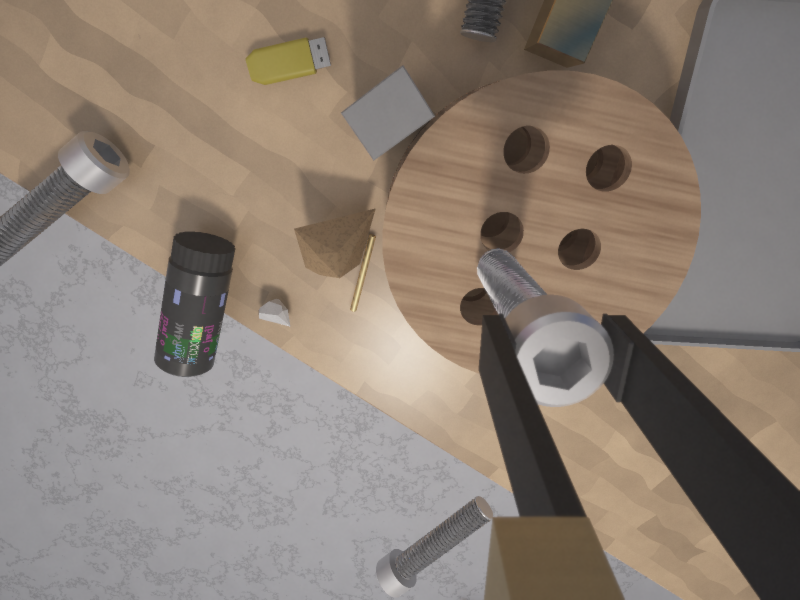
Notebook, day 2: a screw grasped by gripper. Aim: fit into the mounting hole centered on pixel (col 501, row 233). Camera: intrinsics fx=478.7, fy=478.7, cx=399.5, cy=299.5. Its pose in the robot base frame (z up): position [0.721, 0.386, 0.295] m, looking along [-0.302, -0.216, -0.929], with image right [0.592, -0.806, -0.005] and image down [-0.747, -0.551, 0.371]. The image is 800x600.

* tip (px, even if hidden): (496, 267)
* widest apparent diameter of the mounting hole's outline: 45 px
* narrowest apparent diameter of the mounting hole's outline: 41 px
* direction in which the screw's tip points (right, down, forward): [0.01, -0.33, 0.94]
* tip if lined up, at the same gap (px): (503, 235)
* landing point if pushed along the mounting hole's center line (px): (495, 265)
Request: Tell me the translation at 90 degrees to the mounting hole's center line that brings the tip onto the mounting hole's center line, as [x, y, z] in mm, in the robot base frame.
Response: [14.6, 8.1, 0.0]
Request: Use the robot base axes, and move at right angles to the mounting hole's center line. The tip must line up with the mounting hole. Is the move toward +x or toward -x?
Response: +x
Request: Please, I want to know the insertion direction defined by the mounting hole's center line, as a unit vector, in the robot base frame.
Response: [0.00, 0.00, -1.00]
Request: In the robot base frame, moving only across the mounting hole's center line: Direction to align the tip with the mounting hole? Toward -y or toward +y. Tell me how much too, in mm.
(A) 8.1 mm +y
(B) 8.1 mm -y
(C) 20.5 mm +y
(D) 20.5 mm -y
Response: A
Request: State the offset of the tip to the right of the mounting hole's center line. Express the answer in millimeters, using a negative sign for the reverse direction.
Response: -2.2
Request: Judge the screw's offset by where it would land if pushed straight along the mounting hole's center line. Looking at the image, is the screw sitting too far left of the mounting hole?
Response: Yes
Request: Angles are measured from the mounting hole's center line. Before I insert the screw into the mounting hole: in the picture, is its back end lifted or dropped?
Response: Lifted
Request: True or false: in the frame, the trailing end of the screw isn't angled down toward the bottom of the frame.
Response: True
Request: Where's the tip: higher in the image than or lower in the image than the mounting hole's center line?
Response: lower
